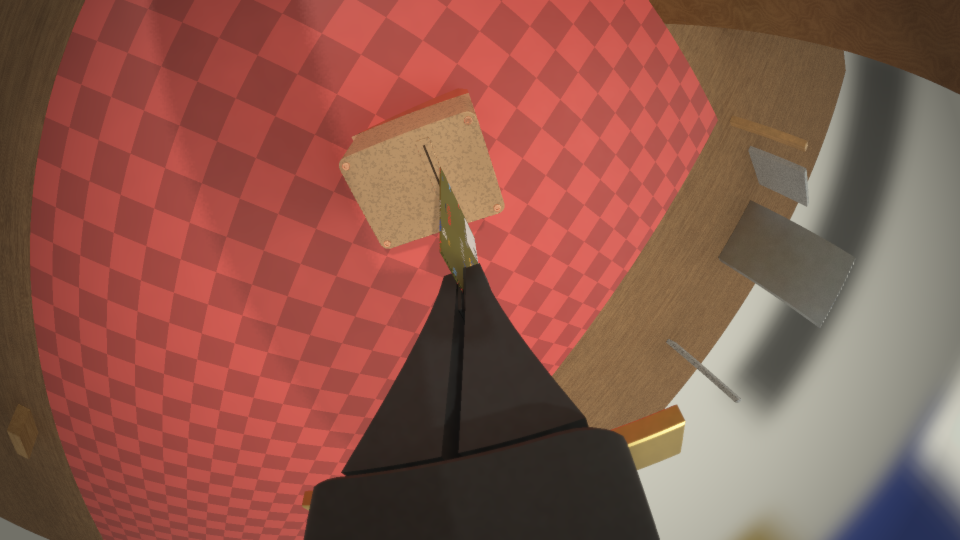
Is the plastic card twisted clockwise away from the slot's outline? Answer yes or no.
No

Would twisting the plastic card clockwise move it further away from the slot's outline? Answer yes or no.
No

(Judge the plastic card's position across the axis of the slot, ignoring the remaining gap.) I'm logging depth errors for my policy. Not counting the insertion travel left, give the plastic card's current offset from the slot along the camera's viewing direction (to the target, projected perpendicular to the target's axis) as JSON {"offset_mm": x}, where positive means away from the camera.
{"offset_mm": 7.9}

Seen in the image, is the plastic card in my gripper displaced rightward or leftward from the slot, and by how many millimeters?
Rightward, 11.3 mm

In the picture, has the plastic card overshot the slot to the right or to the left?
It has overshot to the right.
